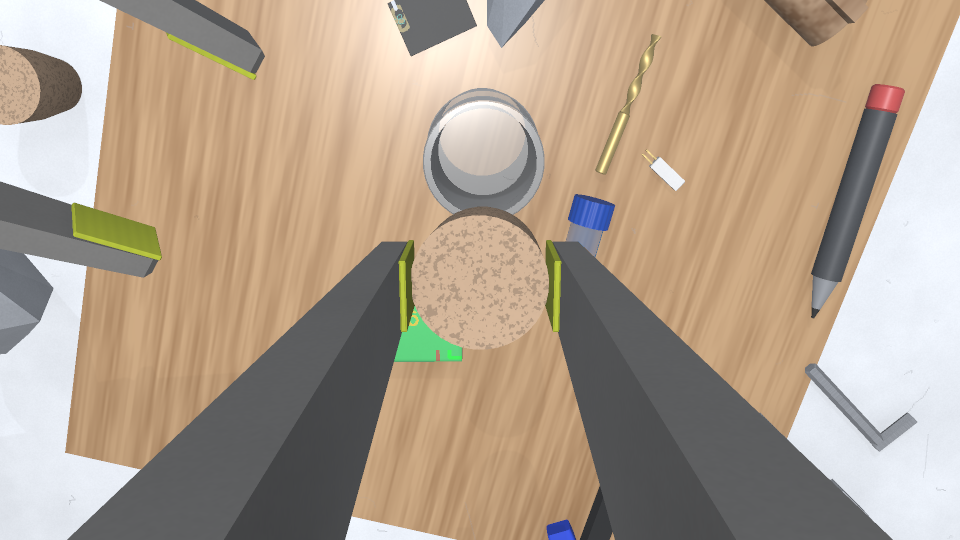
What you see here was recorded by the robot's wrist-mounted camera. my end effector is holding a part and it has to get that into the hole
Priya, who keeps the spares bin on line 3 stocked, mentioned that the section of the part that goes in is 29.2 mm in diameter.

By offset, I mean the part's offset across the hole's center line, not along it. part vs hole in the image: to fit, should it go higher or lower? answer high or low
high

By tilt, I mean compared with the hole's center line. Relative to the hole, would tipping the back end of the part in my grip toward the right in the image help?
Yes

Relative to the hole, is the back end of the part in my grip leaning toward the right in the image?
No
